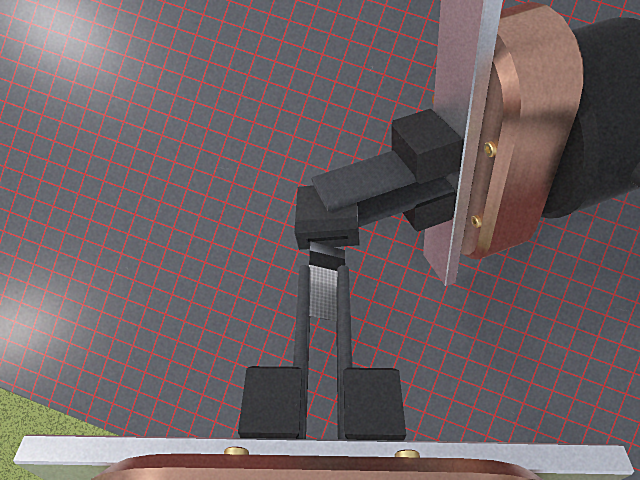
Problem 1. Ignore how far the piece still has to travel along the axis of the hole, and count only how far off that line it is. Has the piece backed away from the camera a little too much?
Yes

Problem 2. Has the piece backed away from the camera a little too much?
Yes

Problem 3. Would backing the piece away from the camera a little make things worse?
Yes

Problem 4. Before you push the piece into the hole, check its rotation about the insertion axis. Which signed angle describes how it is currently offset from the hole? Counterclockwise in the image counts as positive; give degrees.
-27°

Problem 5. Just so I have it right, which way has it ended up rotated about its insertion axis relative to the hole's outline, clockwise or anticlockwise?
Clockwise

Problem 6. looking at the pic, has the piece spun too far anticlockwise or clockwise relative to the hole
clockwise

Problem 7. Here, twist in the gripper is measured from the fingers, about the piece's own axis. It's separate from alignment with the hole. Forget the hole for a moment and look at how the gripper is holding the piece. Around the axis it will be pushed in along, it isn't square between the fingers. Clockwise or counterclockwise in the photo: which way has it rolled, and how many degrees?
clockwise, 20 degrees
